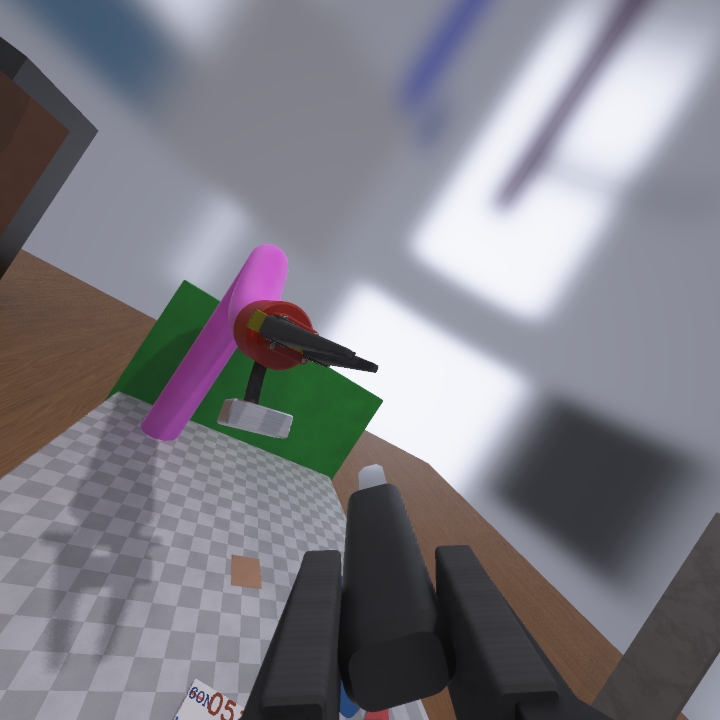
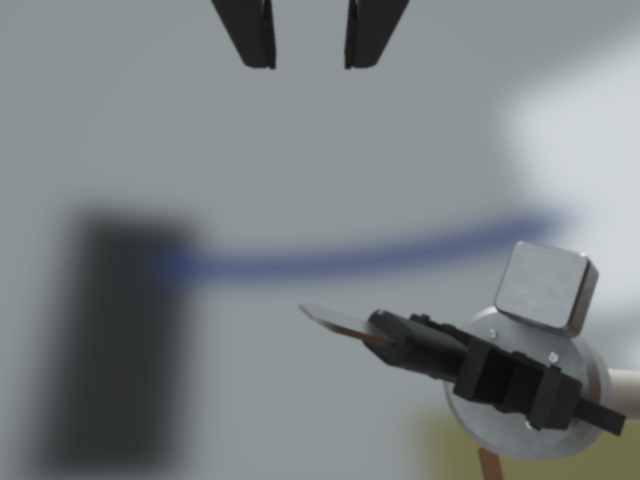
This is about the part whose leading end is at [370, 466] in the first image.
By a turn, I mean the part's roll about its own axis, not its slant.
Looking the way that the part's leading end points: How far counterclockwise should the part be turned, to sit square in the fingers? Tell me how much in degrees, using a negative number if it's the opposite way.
-13

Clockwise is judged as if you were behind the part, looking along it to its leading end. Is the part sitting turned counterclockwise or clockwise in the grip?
counterclockwise

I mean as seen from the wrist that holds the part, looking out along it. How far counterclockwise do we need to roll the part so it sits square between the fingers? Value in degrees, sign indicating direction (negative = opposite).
-13
